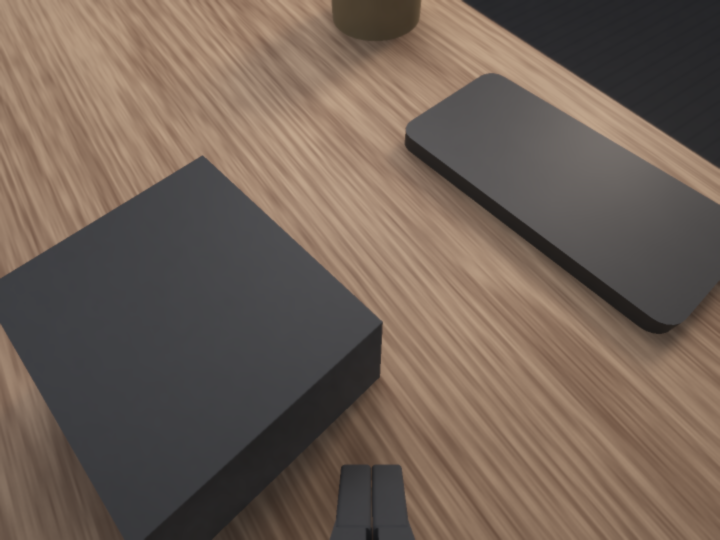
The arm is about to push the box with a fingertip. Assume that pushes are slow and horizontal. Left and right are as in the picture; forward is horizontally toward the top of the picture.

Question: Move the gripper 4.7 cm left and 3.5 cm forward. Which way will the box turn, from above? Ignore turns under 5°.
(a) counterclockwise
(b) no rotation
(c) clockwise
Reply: b

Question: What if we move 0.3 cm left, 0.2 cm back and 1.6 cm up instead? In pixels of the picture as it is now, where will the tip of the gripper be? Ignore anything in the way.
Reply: [360, 482]

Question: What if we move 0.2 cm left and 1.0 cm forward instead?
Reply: [364, 450]

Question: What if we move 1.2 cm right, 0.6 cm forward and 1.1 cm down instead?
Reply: [403, 465]

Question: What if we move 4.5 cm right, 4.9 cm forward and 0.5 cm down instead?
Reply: [482, 347]
